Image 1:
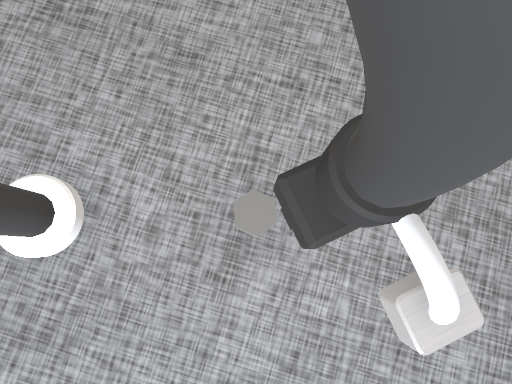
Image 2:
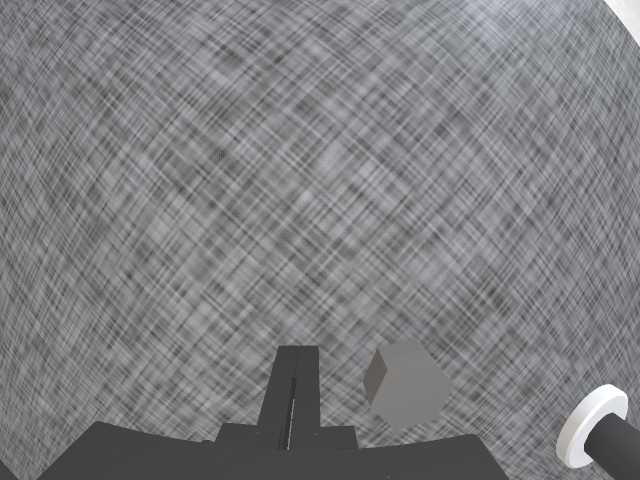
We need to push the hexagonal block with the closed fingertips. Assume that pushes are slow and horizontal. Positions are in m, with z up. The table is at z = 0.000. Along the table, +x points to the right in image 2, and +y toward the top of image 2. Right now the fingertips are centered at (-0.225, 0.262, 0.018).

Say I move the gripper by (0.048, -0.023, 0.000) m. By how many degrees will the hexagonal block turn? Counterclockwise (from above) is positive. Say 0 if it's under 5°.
19
